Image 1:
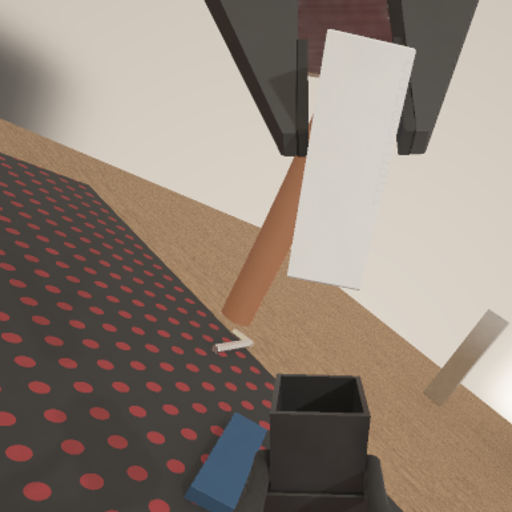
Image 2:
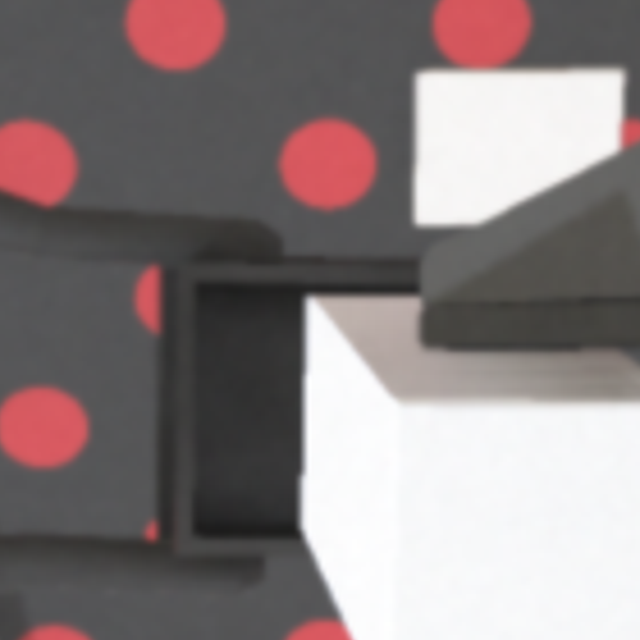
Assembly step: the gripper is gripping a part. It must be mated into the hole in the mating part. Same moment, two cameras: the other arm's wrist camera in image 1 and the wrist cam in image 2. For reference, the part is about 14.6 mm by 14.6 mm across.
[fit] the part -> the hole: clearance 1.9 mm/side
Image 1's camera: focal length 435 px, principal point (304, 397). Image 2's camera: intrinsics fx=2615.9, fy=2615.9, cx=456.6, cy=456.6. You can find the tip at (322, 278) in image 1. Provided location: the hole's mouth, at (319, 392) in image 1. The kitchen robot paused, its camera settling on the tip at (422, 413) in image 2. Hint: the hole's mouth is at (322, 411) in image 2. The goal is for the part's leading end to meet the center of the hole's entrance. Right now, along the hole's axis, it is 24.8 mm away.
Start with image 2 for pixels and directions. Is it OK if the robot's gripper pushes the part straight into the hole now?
No. Tilt the part's tail end 2.5 deg left and 8.9 deg up in the image, pivoting on its tip. Shift the part 5 mm left. Then slide it straight in.
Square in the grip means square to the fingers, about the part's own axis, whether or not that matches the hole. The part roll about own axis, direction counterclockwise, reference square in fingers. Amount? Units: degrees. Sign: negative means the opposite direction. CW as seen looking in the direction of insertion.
0.3
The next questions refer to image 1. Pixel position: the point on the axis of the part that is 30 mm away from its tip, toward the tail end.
(354, 114)
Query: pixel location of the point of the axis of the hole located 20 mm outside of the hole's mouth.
(323, 306)
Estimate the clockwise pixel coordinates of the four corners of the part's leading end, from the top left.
(289, 267), (352, 279), (359, 290), (286, 277)
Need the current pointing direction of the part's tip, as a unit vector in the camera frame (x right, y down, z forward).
[-0.18, 0.90, 0.40]
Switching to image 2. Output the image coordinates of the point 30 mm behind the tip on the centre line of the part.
(505, 512)
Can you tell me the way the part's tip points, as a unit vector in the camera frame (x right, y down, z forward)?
[-0.15, -0.19, 0.97]
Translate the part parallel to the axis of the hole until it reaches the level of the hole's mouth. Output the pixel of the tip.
(388, 407)
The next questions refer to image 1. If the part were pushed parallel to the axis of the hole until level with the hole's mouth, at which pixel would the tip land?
(317, 384)
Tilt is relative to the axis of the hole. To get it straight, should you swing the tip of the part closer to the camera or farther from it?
farther
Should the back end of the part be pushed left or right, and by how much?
Left, 8.8°
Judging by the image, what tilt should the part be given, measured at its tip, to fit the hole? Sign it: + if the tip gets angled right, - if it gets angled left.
8.8°
